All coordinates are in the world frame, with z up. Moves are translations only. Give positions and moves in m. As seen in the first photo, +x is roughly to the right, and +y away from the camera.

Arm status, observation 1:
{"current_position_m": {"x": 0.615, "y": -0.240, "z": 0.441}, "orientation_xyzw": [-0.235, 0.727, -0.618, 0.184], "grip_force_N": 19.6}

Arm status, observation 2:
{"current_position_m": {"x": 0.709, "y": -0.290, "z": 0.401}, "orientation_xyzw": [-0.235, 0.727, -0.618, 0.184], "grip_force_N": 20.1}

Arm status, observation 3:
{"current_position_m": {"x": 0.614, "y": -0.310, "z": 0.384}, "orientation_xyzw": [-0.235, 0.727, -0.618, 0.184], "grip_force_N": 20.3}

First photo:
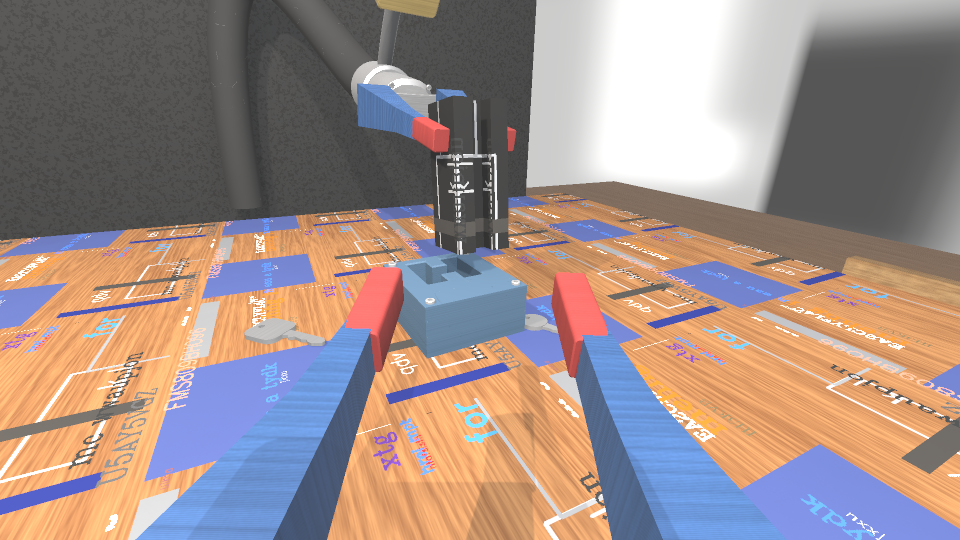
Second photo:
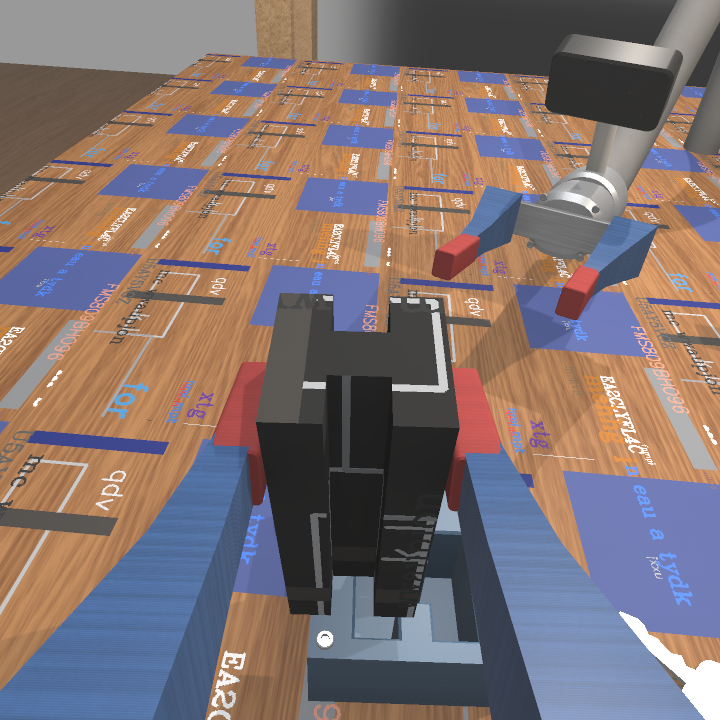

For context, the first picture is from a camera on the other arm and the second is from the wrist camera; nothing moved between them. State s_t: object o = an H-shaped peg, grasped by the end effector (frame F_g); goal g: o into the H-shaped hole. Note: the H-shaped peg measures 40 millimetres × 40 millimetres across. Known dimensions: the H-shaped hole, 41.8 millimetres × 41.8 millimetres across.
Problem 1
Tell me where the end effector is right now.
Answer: {"x": 0.614, "y": -0.310, "z": 0.384}
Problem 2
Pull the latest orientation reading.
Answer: [-0.235, 0.727, -0.618, 0.184]
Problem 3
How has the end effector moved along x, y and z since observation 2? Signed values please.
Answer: {"x": -0.095, "y": -0.020, "z": -0.017}
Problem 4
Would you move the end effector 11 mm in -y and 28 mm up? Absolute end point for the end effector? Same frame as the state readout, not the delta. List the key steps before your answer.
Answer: Now at {"x": 0.614, "y": -0.310, "z": 0.384}
Move by {"x": 0.000, "y": -0.011, "z": 0.028}
x: 0.614 + 0.000 = 0.614
y: -0.310 - 0.011 = -0.321
z: 0.384 + 0.028 = 0.412
Answer: {"x": 0.614, "y": -0.321, "z": 0.412}
